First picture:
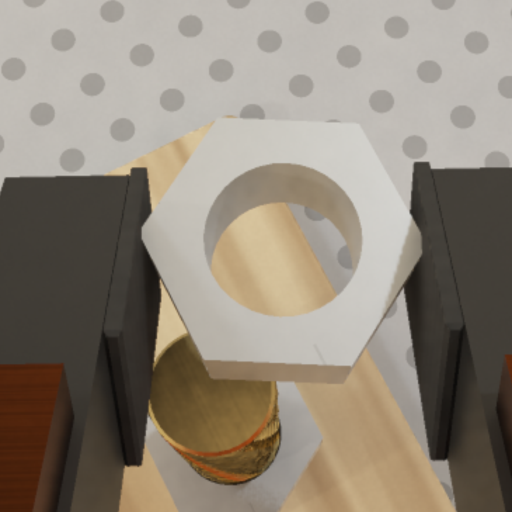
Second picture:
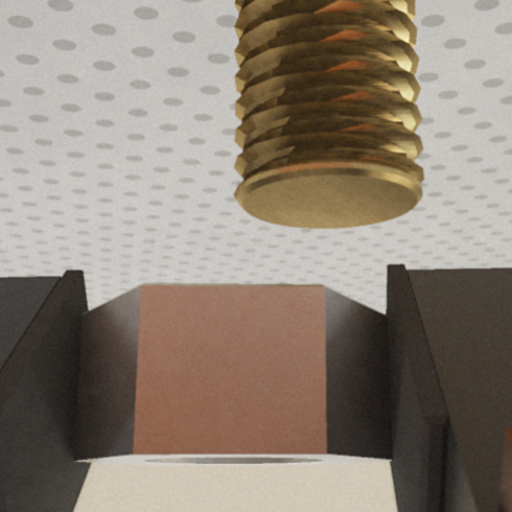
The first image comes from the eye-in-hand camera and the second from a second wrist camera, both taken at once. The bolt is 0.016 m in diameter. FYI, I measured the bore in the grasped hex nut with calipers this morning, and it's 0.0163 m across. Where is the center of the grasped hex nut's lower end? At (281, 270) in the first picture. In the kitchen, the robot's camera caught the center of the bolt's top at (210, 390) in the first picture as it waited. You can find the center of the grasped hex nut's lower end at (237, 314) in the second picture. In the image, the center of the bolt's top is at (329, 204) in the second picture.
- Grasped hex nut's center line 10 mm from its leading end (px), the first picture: (282, 247)
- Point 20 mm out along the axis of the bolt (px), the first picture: (196, 360)
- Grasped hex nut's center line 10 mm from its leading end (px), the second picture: (235, 420)
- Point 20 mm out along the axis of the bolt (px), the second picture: (336, 451)
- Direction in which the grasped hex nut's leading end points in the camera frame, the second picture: [-0.01, -0.97, 0.26]
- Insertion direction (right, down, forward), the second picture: [-0.02, -0.97, 0.24]
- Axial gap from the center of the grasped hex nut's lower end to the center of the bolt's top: 6.7 mm
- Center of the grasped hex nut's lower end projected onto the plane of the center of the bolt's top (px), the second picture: (237, 246)
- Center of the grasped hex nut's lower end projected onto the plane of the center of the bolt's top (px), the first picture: (282, 285)
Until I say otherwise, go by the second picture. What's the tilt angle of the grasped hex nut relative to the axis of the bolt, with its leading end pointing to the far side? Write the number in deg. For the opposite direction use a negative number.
1
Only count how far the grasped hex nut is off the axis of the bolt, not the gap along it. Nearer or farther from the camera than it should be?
farther
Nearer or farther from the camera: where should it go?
nearer
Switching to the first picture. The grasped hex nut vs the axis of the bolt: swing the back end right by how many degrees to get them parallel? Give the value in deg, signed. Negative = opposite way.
-1
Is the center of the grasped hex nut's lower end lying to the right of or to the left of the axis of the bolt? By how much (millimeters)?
Right, 8.5 mm
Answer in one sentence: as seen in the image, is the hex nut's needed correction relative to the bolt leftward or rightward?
Its needed correction is leftward.
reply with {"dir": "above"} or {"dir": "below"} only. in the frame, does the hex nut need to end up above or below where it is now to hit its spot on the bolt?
{"dir": "below"}
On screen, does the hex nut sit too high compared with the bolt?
Yes
